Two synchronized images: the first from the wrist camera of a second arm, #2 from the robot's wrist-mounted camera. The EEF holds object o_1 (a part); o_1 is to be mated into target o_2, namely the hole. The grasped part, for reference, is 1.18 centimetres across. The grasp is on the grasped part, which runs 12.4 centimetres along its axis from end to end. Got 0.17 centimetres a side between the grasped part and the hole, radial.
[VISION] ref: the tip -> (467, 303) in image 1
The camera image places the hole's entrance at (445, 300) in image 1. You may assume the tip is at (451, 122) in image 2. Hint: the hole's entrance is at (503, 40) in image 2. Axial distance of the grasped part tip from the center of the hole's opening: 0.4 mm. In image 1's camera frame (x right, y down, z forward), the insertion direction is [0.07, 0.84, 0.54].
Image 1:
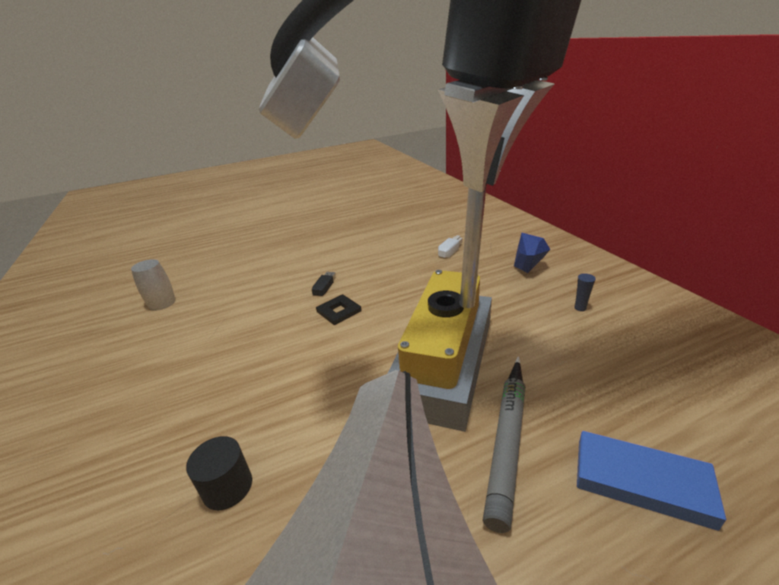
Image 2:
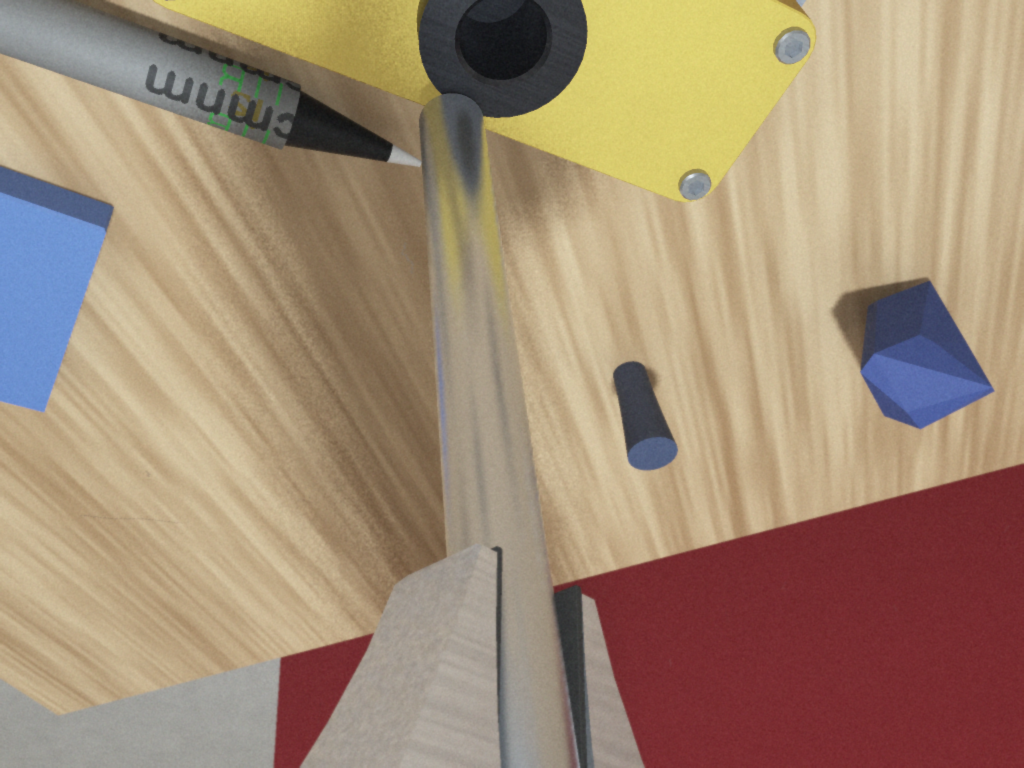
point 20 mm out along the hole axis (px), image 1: (445, 278)
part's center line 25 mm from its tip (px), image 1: (469, 276)
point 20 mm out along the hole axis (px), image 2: (517, 98)
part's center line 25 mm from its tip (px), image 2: (460, 206)
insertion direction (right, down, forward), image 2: [-0.11, -0.71, 0.70]
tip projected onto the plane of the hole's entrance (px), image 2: (451, 121)
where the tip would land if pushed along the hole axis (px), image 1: (467, 304)
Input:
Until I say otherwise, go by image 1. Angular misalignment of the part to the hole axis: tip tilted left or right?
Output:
left
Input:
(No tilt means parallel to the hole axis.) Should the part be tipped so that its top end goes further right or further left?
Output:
left
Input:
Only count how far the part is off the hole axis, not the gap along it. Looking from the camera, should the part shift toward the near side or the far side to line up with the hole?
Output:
Far side
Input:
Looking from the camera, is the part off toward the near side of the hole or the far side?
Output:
Near side
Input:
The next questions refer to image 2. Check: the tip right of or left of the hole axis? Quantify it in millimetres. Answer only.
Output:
11.7 mm left
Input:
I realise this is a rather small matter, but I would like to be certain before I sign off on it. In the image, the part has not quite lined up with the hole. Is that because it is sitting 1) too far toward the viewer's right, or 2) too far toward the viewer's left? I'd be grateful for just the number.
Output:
2
